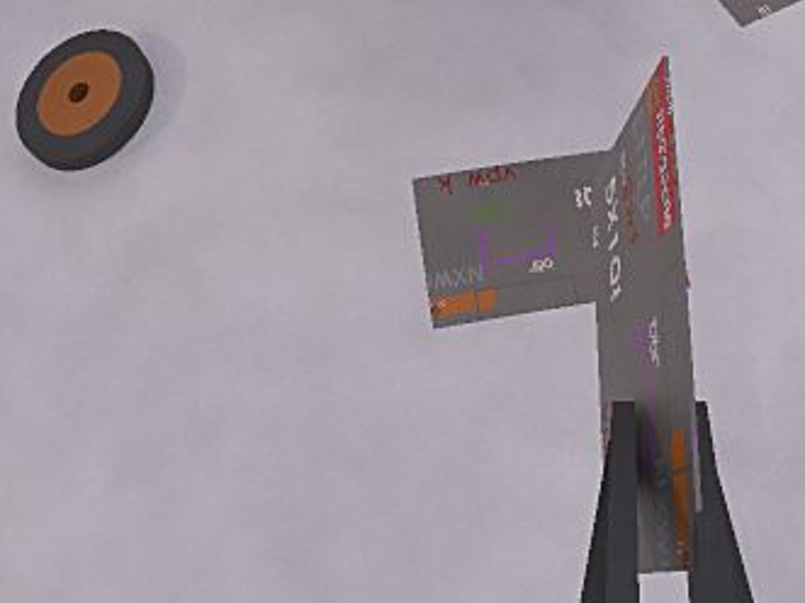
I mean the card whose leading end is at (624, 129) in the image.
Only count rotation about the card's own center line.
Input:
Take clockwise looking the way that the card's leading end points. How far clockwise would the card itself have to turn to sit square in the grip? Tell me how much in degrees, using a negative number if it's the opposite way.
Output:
-15
